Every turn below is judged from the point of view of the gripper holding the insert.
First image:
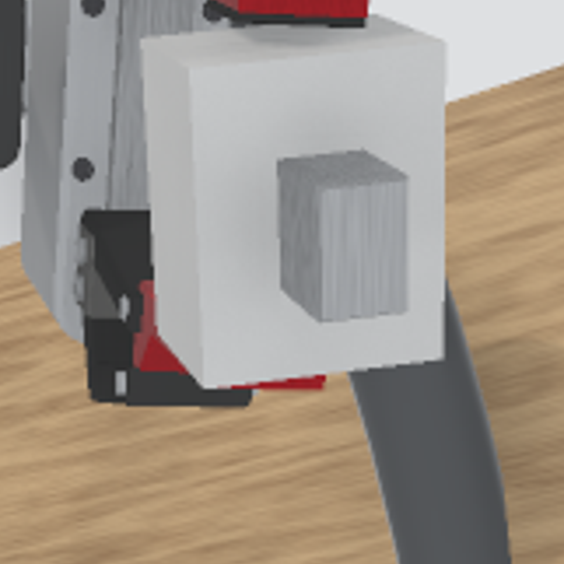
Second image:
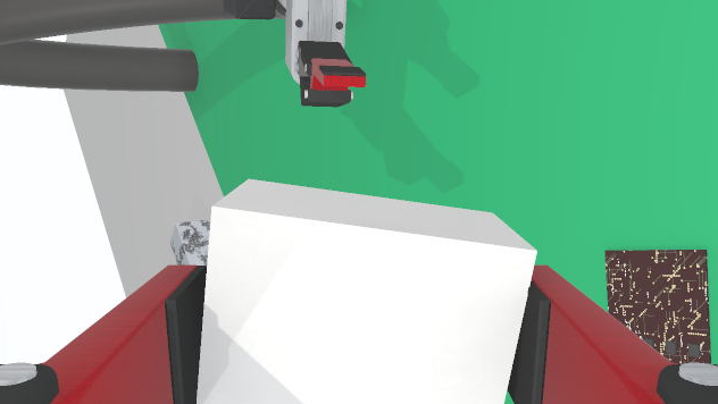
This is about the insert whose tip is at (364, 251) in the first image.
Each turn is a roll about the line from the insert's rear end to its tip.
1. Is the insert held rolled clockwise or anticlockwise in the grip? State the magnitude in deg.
8° clockwise
